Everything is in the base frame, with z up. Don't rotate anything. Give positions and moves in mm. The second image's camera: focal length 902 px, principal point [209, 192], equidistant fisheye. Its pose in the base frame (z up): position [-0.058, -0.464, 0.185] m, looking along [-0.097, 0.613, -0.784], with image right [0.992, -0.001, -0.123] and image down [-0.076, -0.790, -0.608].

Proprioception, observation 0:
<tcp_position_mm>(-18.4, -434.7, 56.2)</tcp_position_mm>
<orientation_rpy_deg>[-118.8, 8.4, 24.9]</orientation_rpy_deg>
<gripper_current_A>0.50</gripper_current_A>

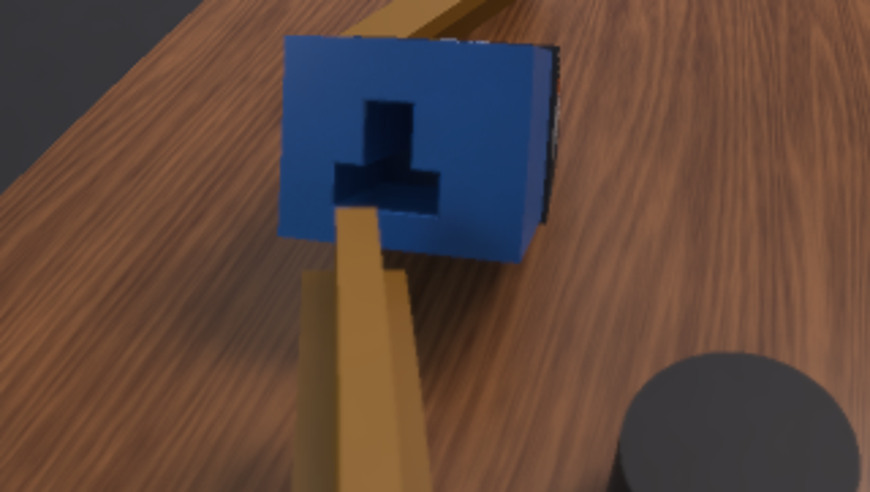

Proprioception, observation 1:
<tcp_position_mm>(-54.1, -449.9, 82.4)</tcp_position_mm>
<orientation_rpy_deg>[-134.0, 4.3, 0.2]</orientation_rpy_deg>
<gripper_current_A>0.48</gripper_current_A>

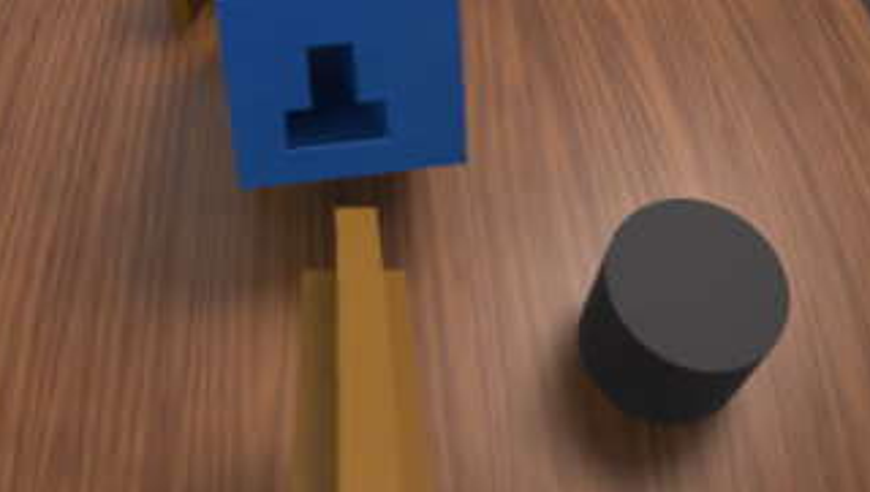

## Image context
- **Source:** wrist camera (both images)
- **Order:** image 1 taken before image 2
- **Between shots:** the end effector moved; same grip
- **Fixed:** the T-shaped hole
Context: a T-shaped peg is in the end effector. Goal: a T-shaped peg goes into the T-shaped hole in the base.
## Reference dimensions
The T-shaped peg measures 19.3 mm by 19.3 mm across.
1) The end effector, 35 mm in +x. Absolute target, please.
(-19.1, -449.9, 82.4)
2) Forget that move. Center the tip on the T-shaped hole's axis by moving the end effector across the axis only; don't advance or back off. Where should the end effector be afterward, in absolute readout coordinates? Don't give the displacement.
(-52.9, -439.5, 100.0)
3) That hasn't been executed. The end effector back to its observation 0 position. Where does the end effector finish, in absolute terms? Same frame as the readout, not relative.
(-18.4, -434.7, 56.2)
